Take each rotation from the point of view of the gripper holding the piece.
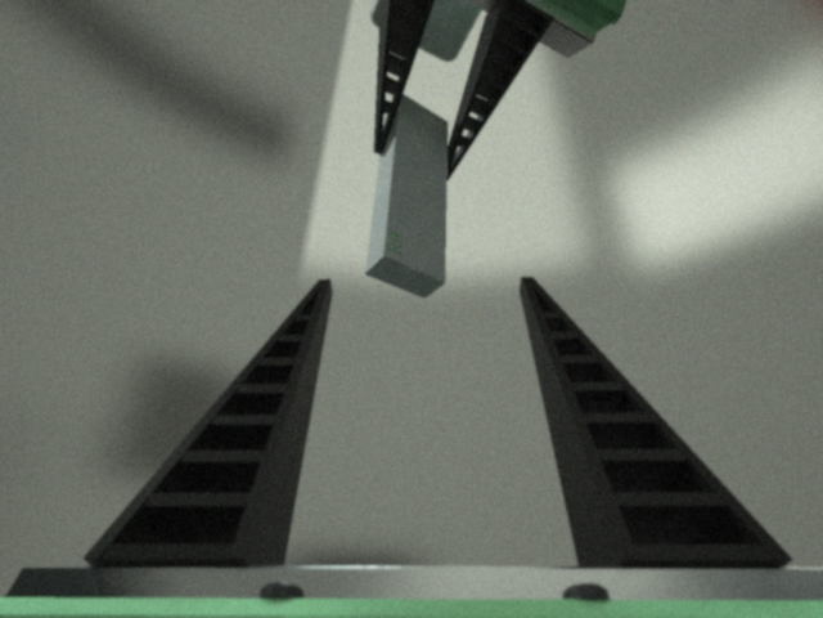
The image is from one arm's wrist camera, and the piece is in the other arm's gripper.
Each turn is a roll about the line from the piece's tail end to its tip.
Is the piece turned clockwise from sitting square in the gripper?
no

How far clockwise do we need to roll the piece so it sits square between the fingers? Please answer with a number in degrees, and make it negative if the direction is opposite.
9
